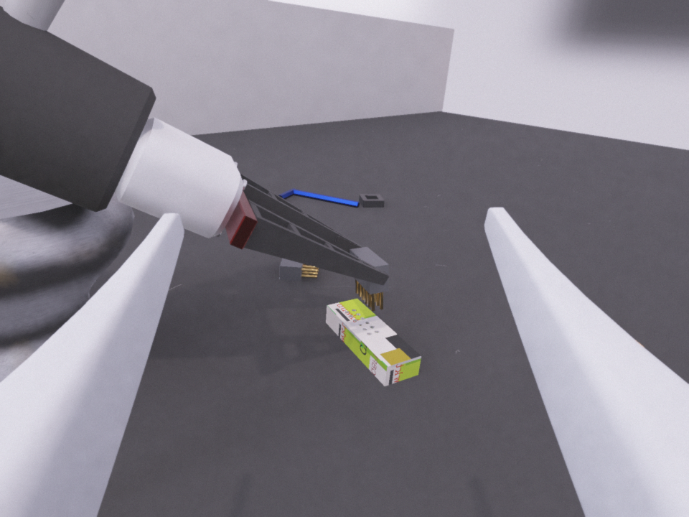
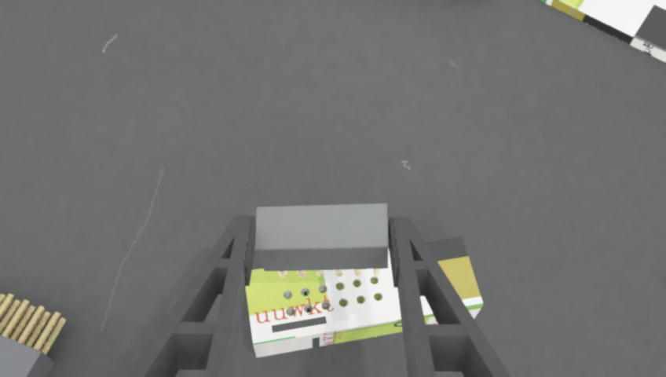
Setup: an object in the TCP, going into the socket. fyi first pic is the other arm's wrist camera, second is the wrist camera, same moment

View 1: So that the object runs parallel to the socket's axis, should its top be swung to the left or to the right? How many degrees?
6° right
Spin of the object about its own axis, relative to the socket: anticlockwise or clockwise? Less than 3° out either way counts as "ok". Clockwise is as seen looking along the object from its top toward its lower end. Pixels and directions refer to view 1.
clockwise
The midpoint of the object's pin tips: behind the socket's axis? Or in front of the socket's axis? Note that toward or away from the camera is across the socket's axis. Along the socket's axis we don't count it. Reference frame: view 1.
behind
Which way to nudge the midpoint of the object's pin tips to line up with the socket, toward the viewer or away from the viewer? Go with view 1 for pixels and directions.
toward
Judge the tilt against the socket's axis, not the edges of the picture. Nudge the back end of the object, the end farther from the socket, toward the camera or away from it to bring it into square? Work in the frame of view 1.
Toward the camera
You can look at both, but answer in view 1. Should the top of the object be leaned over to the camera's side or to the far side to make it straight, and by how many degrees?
To the camera's side, 4 degrees.
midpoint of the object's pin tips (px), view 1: [369, 300]
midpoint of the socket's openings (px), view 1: [361, 321]
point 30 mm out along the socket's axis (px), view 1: [365, 275]
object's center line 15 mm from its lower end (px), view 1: [368, 276]
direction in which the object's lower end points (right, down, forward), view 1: [0.03, 0.94, 0.35]
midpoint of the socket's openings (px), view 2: [333, 295]
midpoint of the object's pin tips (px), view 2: [330, 264]
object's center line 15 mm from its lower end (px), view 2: [325, 244]
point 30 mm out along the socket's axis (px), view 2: [336, 252]
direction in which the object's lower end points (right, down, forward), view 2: [0.07, 0.43, 0.90]
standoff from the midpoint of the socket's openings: 12.9 mm
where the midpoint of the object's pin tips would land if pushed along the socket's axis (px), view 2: [328, 282]
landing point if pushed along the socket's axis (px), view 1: [367, 319]
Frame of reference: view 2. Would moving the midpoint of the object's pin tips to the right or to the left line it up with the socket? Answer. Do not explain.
right
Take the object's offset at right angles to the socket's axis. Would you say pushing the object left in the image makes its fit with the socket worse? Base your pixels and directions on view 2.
Yes
